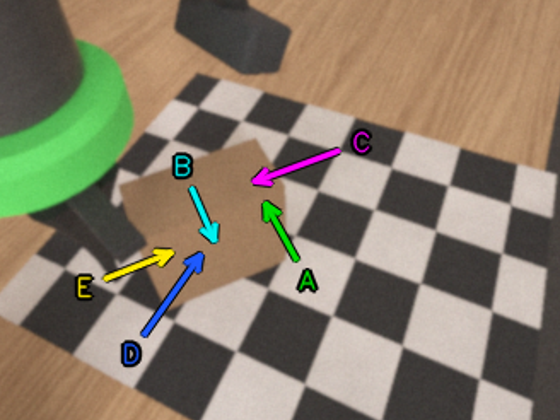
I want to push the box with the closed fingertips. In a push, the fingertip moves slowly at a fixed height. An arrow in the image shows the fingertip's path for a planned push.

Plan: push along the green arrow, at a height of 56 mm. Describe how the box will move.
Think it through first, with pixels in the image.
The push goes from (296, 259) to (265, 204).
In the image, it goes mostly up.
The center of mass is at (210, 226). Projected to the push's height, it's at (207, 214).
The push's line passes right of the center of mass.
Pushing up, right of the center of mass, turns it counterclockwise.
Answer: It slides, and turns counterclockwise by about 20° (seen from above).
